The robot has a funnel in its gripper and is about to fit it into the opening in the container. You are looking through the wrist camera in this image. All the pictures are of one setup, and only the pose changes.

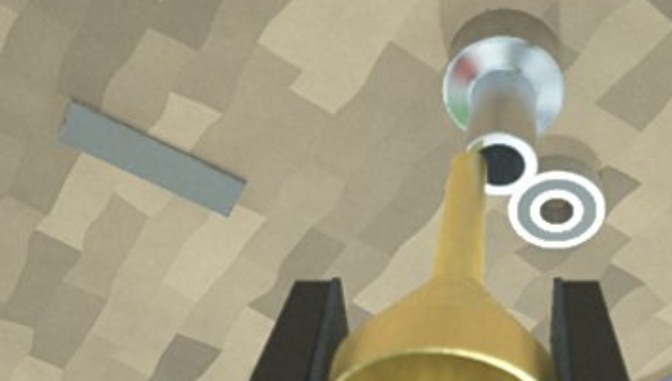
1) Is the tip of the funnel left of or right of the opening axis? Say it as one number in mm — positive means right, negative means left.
-7.8

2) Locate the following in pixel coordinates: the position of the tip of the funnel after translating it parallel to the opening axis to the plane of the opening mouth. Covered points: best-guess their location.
(468, 164)

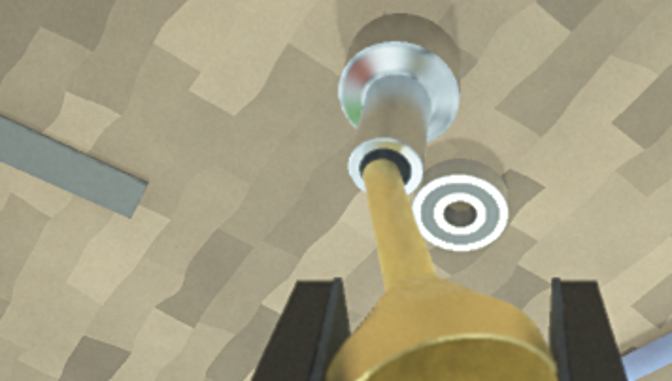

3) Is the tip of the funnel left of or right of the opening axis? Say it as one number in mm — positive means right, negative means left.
-1.0

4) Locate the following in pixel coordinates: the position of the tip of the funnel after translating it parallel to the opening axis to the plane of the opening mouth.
(381, 170)

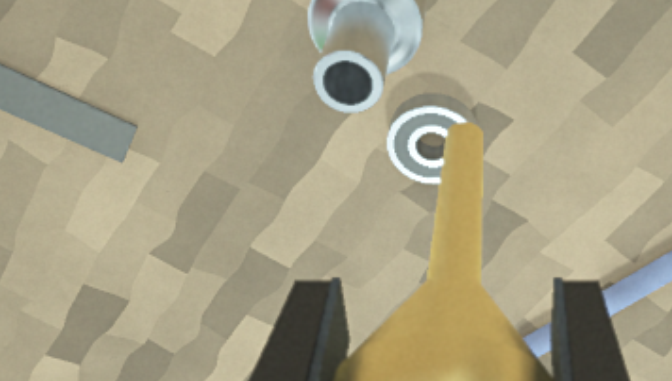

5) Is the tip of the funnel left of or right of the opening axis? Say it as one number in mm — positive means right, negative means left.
32.0

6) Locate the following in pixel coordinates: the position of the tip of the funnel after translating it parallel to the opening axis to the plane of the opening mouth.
(467, 84)

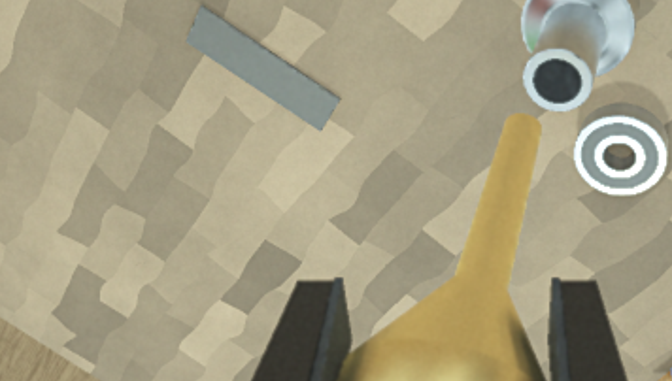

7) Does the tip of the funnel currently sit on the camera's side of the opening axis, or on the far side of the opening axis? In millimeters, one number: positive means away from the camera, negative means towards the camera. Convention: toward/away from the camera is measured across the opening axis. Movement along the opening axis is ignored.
-1.8

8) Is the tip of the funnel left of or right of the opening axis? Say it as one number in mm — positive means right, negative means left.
-4.0

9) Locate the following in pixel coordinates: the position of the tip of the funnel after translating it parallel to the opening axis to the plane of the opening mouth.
(545, 71)

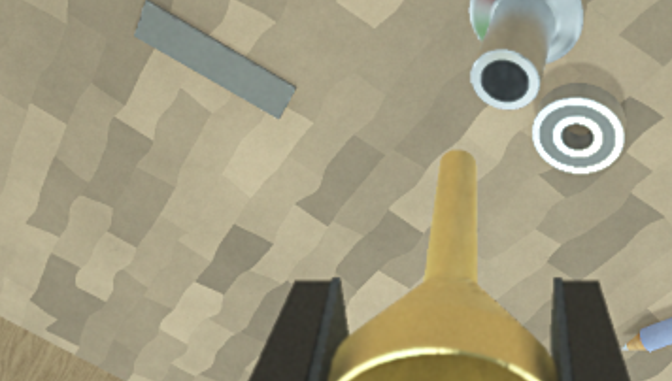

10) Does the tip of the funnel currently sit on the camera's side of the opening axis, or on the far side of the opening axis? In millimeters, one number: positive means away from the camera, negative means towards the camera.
9.5

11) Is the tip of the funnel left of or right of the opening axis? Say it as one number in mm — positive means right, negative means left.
-4.7

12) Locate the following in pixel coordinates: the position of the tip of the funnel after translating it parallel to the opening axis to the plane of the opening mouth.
(479, 102)

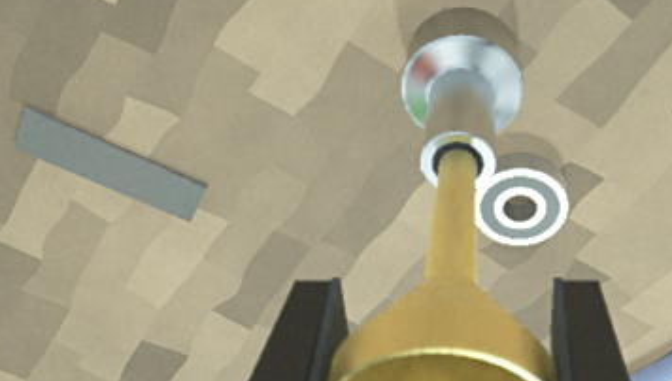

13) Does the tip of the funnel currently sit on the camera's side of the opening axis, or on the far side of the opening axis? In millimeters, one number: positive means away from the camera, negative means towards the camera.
0.0

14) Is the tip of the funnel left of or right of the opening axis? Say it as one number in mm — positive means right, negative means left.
0.0

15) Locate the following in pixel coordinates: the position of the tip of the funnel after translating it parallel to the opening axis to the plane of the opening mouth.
(457, 164)

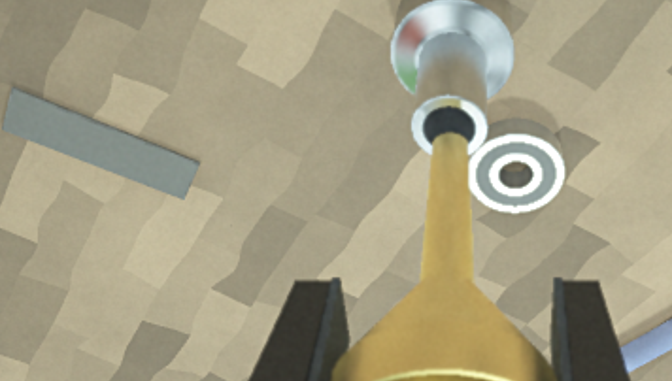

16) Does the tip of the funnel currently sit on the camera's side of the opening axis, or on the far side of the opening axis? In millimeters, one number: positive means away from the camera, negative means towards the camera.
3.3

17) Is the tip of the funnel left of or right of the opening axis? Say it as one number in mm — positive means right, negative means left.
0.4

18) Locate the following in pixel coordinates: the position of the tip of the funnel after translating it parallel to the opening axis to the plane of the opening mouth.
(450, 140)

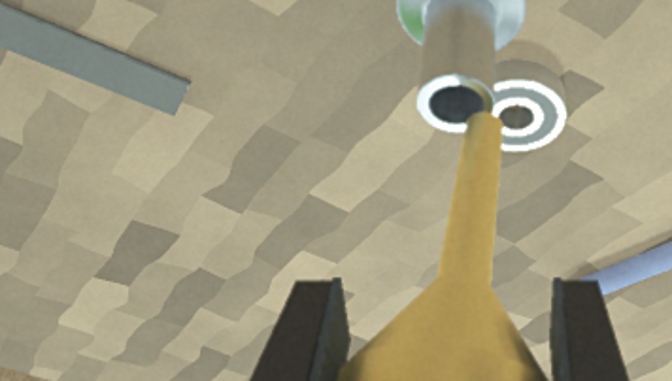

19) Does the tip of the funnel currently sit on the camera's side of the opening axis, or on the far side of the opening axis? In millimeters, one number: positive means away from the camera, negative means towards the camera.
3.0

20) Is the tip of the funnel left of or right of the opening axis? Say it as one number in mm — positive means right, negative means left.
7.2

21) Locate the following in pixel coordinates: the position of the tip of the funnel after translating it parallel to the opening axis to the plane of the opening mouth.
(484, 115)
